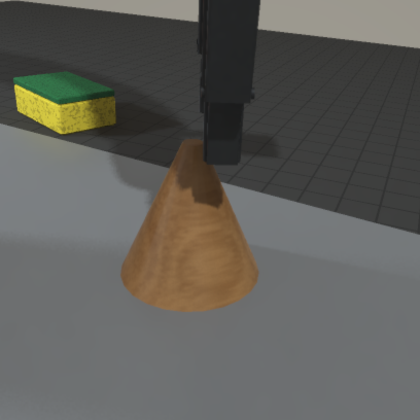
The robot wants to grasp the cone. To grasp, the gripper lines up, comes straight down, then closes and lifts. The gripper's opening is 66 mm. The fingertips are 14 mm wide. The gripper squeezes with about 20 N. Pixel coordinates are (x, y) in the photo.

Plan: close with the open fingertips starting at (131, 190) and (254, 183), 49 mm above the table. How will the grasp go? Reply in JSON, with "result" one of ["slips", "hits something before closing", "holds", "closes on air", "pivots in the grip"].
{"result": "holds"}
